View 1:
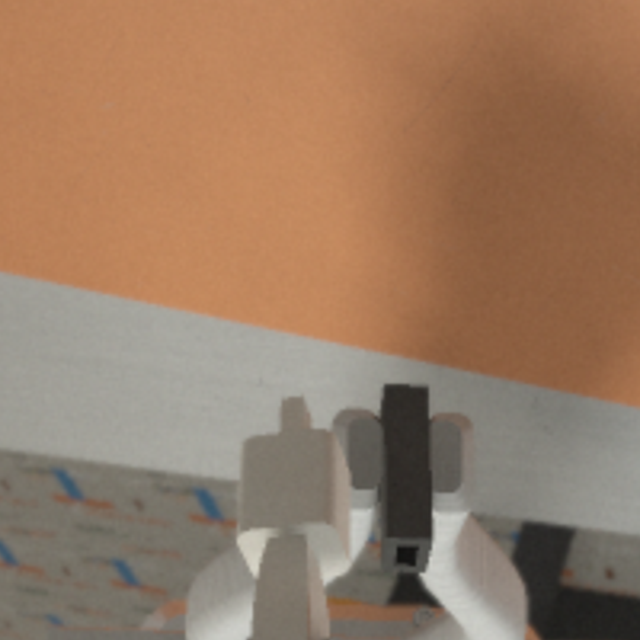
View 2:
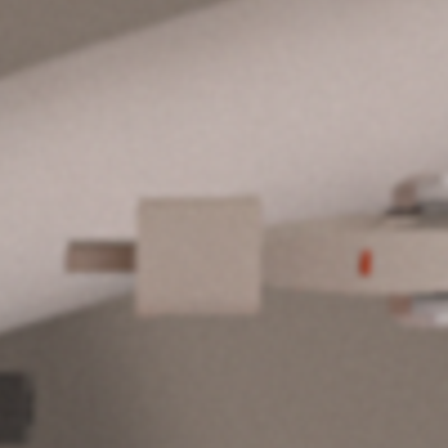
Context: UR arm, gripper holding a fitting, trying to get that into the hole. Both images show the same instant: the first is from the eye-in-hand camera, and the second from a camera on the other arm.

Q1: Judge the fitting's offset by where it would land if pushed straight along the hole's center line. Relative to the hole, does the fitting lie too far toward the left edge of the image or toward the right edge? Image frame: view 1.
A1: It lies too far toward the left edge.
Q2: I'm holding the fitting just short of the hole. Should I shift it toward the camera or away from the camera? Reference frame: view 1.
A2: I should shift it away from the camera.
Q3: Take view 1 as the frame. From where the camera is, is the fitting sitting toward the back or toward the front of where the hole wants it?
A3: front
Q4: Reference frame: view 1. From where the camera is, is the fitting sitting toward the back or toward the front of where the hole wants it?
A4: front
